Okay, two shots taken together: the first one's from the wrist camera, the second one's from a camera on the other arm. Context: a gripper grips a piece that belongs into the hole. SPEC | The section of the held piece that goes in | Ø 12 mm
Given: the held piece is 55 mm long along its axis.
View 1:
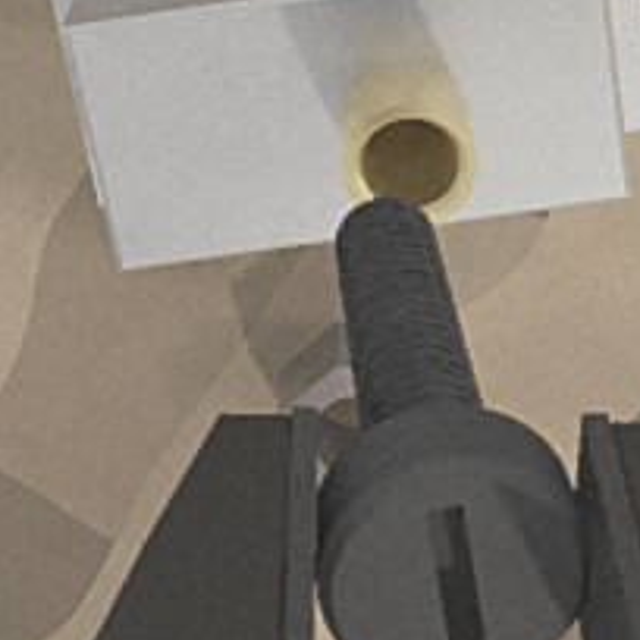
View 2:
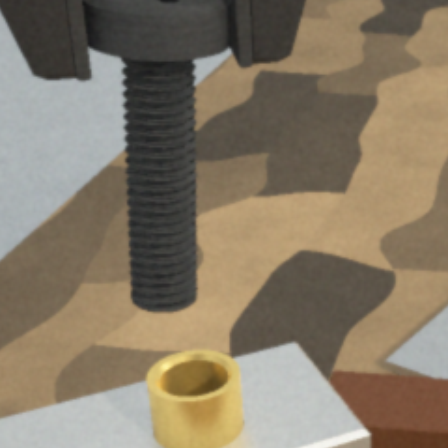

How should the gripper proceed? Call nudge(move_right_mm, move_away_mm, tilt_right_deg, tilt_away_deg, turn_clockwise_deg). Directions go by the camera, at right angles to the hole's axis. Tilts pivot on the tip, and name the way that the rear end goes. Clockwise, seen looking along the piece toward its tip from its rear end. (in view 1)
nudge(3.8, 0.2, -4, 0, 0)
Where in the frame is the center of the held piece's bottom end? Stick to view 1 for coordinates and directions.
(384, 240)
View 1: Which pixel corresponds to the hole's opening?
(410, 167)
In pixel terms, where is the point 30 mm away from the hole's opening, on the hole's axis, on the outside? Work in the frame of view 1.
(423, 301)
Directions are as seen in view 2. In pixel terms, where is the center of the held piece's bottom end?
(164, 298)
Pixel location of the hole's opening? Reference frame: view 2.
(193, 374)
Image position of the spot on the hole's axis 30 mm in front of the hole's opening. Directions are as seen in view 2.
(179, 231)
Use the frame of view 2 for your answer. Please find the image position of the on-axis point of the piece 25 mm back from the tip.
(161, 167)
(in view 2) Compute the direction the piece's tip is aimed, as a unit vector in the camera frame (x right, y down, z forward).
[-0.08, 0.89, 0.44]
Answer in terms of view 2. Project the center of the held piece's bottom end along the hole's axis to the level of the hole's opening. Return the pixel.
(173, 378)
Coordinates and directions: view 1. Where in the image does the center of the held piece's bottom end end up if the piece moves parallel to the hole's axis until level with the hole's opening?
(379, 168)
